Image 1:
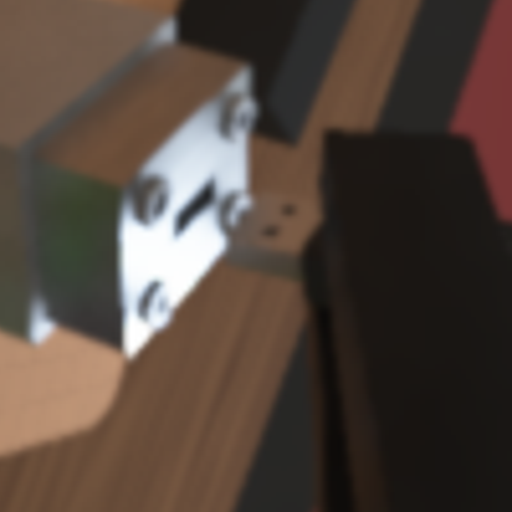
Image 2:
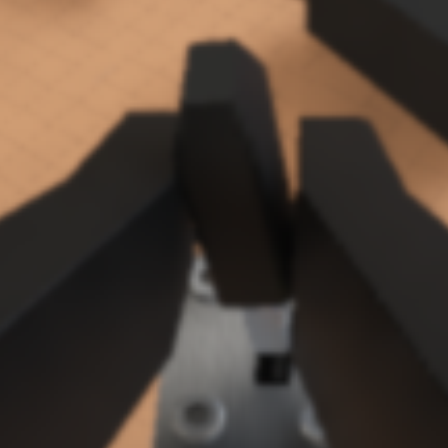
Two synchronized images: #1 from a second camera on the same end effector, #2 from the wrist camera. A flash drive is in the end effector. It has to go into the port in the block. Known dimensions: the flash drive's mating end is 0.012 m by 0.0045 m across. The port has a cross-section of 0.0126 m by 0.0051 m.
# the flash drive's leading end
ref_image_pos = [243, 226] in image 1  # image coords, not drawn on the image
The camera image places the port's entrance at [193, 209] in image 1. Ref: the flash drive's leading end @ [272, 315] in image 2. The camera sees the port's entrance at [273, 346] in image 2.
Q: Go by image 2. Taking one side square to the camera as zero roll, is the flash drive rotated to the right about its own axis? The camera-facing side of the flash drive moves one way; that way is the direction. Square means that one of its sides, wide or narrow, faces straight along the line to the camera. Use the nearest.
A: No
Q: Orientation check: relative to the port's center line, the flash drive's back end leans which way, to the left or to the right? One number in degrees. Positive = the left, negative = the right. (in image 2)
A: 7.6
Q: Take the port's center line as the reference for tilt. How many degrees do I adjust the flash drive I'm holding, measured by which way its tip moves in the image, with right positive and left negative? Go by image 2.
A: -7.6°
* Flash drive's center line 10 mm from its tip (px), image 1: [311, 241]
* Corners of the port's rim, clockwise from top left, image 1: [215, 170], [214, 200], [170, 248], [170, 218]
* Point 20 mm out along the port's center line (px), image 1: [327, 254]
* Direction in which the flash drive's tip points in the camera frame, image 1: [-0.91, -0.17, 0.38]
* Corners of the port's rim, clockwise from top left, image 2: [257, 308], [293, 309], [291, 385], [253, 384]
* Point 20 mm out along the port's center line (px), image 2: [271, 254]
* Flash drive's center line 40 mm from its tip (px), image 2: [214, 87]
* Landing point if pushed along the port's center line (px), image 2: [273, 347]
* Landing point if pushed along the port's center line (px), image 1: [192, 209]
